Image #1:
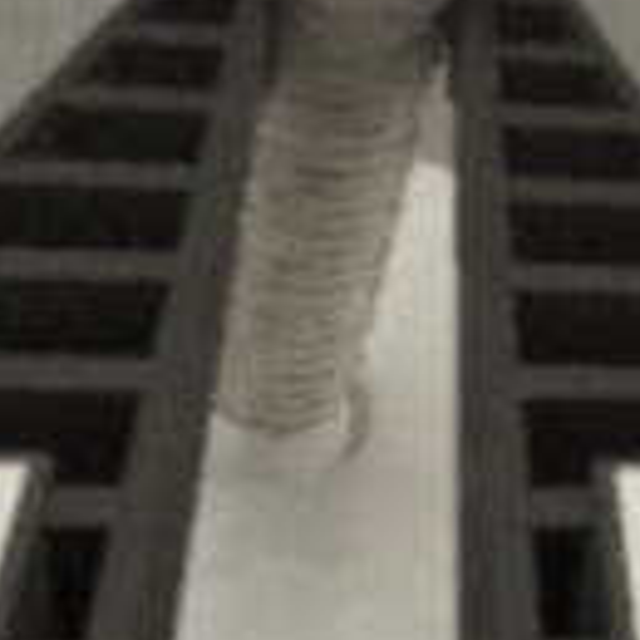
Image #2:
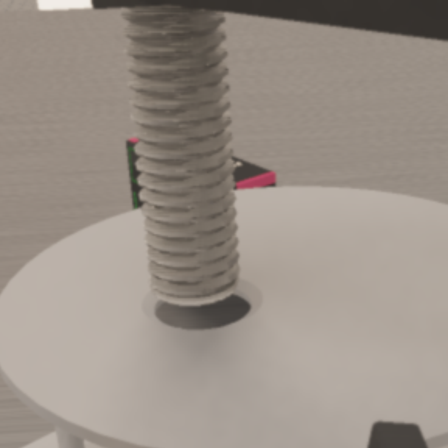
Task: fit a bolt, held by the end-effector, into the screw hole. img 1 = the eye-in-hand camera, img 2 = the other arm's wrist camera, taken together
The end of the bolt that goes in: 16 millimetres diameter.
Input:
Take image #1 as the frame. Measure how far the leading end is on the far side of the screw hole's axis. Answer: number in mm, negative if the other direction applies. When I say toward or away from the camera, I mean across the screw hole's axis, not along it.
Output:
1.1
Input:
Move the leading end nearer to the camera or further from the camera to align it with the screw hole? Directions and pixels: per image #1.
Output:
Nearer
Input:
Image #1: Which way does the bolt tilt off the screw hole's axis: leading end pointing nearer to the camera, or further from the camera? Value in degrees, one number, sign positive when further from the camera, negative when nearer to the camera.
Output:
0
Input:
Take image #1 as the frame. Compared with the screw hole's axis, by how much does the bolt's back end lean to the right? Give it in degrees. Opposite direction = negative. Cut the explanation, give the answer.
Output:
0
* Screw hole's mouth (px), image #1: (273, 403)
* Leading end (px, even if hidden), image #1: (278, 377)
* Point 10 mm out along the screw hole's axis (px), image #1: (286, 342)
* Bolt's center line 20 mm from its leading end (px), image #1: (307, 250)
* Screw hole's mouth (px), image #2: (202, 300)
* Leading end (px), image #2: (195, 286)
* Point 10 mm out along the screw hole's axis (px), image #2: (198, 247)
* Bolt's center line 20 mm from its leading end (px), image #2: (186, 173)
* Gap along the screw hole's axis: 2.7 mm
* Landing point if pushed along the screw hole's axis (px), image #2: (196, 300)
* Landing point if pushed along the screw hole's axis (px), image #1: (275, 393)
